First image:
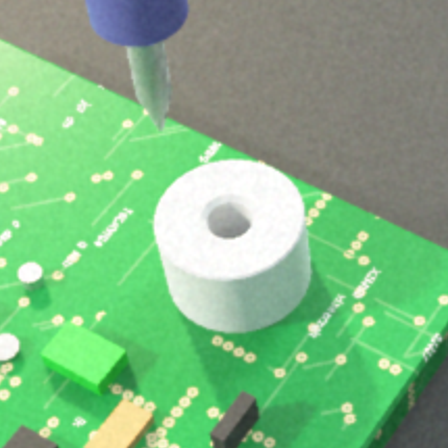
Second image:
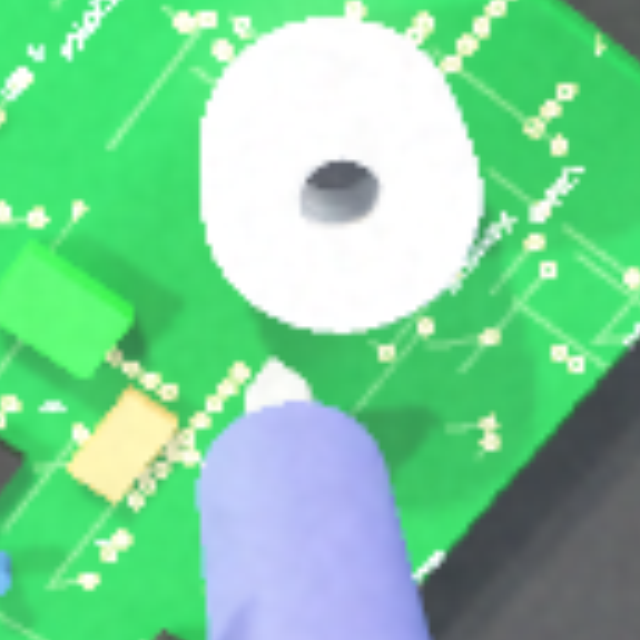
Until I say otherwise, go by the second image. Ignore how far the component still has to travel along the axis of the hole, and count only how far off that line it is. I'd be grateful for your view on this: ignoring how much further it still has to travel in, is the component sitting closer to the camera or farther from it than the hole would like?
farther
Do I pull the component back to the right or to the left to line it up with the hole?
right
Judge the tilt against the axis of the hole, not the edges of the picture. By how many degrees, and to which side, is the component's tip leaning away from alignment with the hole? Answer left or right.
1.6 degrees, left
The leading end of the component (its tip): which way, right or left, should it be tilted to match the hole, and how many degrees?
Right, 1.6°
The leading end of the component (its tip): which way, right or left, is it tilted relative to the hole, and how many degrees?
Left, 1.6°
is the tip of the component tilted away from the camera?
yes
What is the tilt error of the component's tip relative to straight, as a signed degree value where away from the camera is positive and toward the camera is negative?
+1.8°
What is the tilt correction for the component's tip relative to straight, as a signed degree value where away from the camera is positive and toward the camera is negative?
-1.8°
